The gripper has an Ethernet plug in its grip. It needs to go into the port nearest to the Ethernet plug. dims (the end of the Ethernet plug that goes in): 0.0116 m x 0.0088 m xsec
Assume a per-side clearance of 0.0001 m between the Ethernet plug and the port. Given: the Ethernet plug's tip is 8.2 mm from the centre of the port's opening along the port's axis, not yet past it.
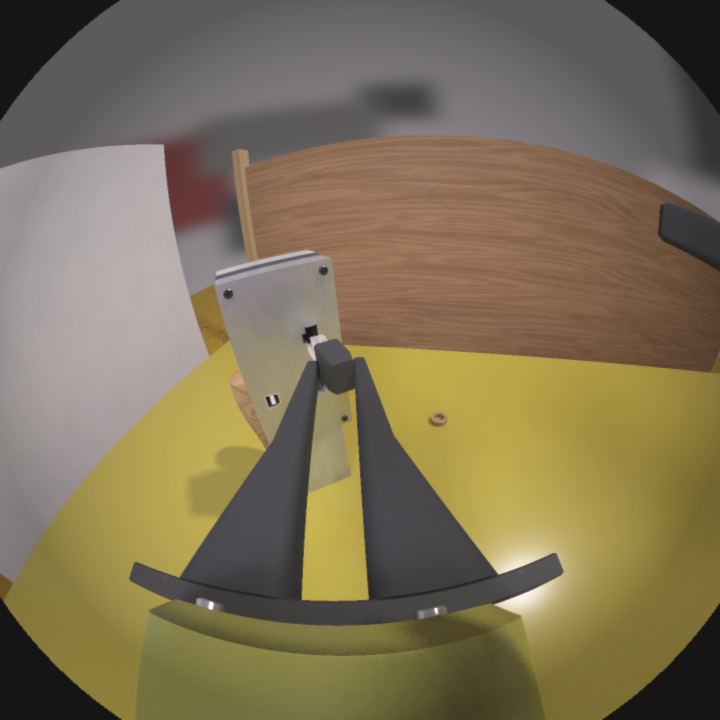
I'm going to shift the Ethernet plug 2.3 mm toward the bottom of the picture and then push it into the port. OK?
No. That move goes the wrong way. Move the Ethernet plug 2.3 mm toward the top of the picture. Then guide it straight in.
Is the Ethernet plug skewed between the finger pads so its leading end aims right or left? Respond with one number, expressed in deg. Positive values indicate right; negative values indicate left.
-23.8
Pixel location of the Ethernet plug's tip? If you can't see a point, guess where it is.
[317, 345]
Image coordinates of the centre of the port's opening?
[312, 336]
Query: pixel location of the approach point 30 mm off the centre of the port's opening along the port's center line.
[332, 359]
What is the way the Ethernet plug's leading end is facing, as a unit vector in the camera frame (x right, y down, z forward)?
[-0.45, -0.43, 0.78]
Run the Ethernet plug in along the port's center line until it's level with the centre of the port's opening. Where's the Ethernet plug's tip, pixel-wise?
[313, 339]
